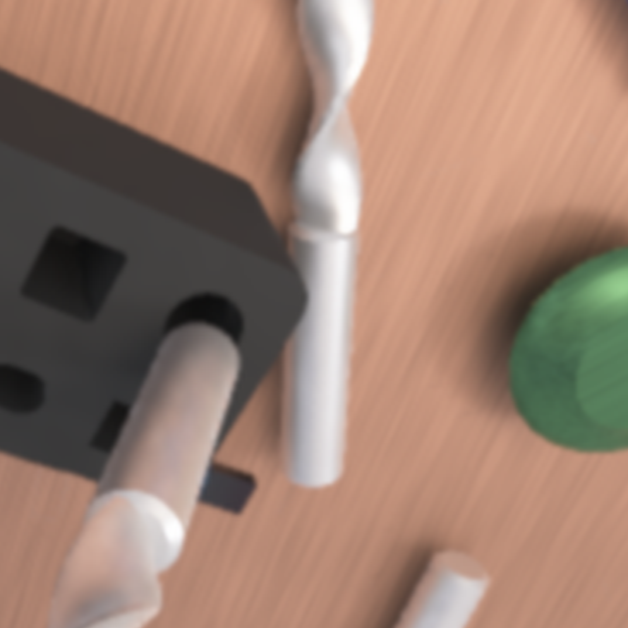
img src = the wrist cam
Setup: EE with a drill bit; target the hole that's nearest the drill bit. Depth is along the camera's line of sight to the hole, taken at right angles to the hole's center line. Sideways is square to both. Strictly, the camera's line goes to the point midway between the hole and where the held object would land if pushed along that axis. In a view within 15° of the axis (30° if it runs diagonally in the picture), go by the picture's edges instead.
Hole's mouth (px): [203, 329]

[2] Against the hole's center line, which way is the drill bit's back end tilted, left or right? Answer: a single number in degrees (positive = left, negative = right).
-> +16

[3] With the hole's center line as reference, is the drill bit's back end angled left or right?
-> Left
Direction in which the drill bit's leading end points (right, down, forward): [0.26, -0.46, 0.85]
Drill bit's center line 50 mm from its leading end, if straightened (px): [263, 546]

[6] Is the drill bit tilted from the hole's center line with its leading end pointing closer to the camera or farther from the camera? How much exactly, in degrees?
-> Farther, 10°

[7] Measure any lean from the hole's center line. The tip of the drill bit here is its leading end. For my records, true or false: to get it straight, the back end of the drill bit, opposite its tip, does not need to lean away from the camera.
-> False

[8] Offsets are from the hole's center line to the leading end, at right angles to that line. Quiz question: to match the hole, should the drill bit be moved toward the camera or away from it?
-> Toward it

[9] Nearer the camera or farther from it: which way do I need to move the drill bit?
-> Nearer the camera.
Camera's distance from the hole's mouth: 21.3 cm
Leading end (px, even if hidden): [199, 357]
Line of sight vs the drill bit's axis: 26°
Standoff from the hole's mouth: 4 mm
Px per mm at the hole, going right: 6.3
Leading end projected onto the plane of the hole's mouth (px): [196, 347]

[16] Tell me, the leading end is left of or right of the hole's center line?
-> Left

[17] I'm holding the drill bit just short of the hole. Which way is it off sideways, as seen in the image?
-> Left.
